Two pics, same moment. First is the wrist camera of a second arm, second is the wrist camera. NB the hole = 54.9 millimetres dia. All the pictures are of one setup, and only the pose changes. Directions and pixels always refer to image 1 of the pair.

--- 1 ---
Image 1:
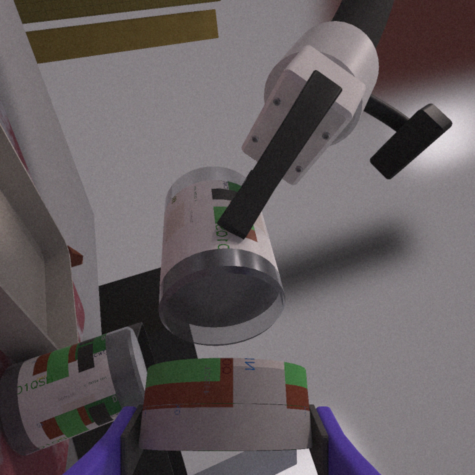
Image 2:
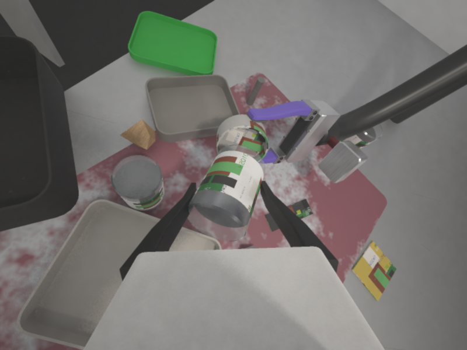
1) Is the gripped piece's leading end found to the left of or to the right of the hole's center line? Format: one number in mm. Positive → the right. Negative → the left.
-1.7
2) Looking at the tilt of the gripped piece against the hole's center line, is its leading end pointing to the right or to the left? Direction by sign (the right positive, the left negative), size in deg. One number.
6
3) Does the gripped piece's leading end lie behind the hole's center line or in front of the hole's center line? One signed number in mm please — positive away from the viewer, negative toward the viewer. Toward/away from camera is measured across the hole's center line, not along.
2.3
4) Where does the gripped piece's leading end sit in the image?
(223, 313)

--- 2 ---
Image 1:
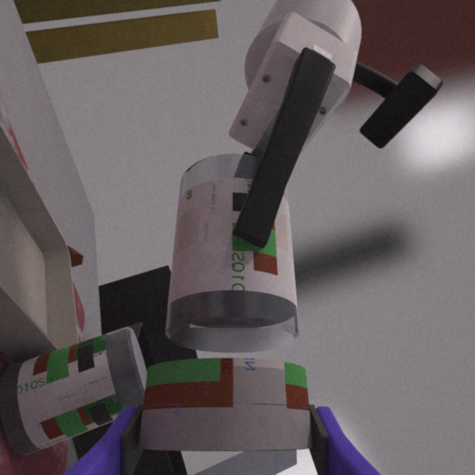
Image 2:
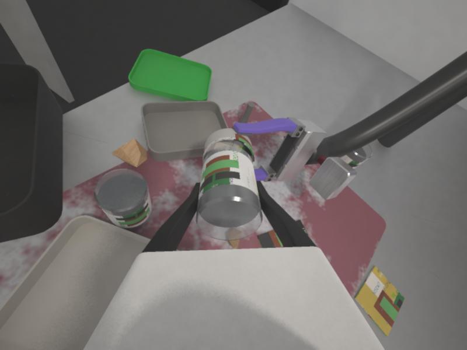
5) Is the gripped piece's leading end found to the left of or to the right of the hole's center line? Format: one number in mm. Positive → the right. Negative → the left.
2.0
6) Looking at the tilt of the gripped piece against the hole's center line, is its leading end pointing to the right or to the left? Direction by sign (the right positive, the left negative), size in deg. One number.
0
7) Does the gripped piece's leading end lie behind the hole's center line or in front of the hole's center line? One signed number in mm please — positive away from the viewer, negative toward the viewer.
1.5
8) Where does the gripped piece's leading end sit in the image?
(232, 340)

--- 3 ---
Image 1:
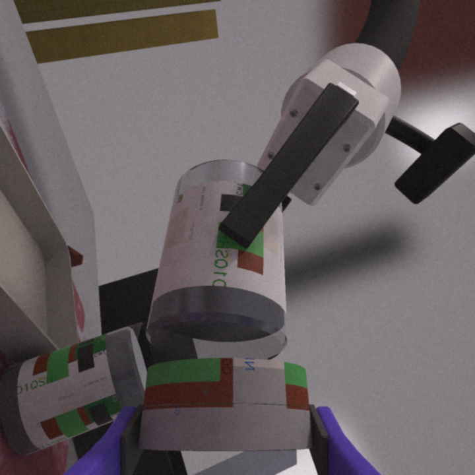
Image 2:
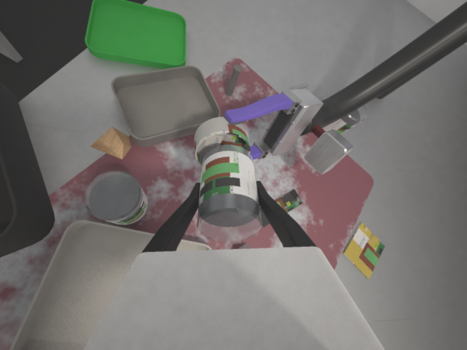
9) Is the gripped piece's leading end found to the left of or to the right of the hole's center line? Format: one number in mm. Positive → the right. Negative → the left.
-4.2
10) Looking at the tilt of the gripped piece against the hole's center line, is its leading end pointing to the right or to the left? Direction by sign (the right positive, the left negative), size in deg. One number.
-3
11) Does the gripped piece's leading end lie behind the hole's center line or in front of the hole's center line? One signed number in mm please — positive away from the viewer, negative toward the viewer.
-5.4
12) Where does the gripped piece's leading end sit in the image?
(216, 346)

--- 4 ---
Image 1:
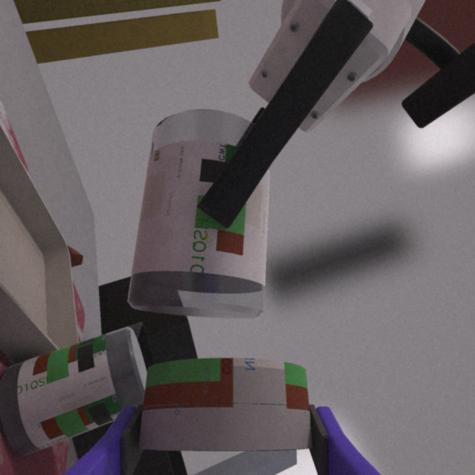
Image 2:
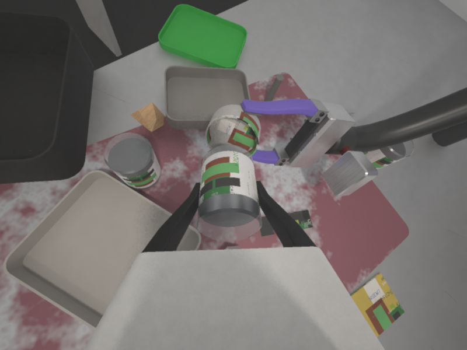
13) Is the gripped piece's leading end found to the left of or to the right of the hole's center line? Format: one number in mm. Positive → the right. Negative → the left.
-12.5
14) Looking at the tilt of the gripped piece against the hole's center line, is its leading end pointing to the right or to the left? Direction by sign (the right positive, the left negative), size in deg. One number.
-3
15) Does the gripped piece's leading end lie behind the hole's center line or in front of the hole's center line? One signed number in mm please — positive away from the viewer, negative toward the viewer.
-4.2
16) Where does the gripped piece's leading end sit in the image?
(196, 312)

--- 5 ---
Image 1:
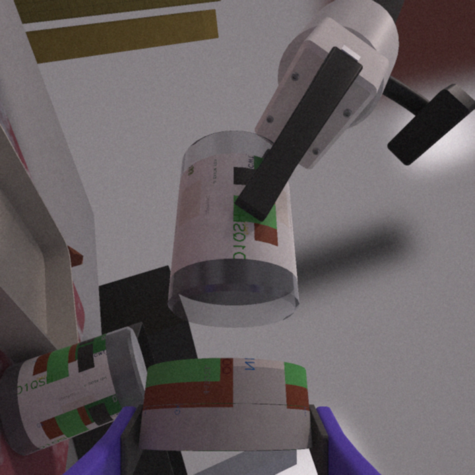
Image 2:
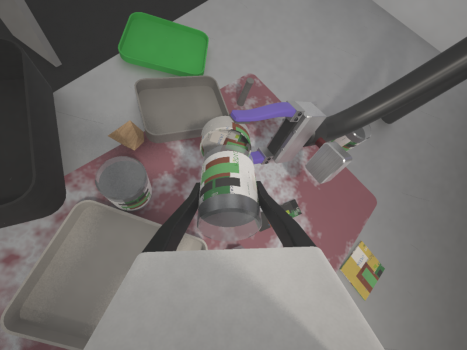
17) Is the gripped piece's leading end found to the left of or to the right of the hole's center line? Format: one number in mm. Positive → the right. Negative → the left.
2.3
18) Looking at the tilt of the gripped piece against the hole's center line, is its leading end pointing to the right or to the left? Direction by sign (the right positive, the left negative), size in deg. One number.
0
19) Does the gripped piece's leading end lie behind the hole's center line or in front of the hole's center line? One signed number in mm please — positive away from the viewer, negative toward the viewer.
-1.5
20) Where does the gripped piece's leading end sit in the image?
(233, 312)

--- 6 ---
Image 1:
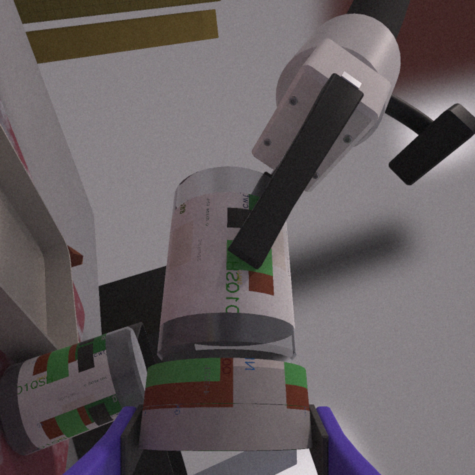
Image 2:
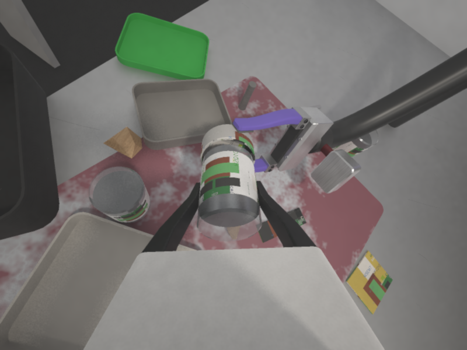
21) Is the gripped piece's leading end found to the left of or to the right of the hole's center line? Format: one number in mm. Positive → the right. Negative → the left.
0.0
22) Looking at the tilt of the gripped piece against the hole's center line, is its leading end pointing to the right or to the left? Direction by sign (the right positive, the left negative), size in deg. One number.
0
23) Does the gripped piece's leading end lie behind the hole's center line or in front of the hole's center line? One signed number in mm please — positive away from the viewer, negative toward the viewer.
0.0
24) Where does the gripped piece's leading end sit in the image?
(227, 362)
